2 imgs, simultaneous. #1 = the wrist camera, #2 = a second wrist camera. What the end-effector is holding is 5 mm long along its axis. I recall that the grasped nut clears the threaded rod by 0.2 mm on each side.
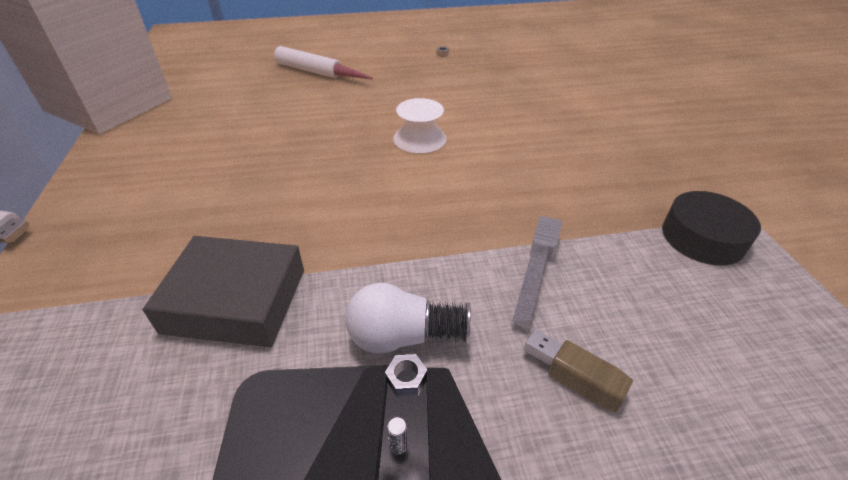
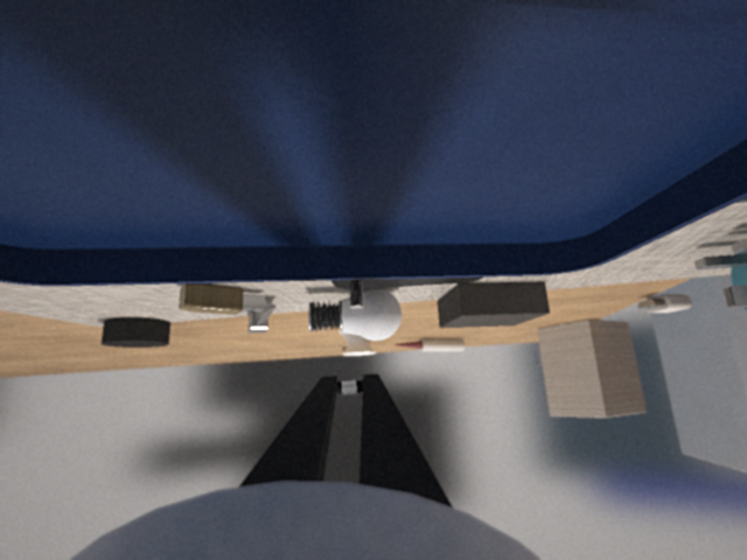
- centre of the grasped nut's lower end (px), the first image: [407, 380]
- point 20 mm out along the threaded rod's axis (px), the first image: [394, 394]
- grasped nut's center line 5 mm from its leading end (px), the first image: [406, 371]
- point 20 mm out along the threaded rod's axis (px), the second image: [358, 355]
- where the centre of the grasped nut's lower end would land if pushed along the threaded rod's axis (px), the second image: [347, 307]
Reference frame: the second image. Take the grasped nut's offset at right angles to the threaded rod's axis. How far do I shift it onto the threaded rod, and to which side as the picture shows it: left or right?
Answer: 3.7 mm to the right
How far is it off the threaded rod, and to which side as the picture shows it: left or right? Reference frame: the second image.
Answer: 3.7 mm to the left
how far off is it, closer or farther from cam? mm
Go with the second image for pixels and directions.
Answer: closer, 0.9 mm
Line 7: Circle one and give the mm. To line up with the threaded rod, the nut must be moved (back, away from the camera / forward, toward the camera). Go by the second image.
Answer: Back, away from the camera, 0.9 mm
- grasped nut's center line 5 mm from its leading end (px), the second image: [351, 393]
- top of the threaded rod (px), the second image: [356, 307]
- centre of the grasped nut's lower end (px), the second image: [350, 380]
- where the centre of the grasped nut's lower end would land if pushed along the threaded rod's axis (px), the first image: [408, 429]
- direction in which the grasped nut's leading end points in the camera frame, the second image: [-0.09, -0.96, 0.27]
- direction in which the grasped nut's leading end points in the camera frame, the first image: [0.04, 0.72, 0.70]
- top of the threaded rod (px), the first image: [396, 425]
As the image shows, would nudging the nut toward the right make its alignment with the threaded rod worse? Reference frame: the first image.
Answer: Yes
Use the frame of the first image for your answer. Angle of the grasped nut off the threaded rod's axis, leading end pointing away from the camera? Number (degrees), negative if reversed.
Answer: 1.0
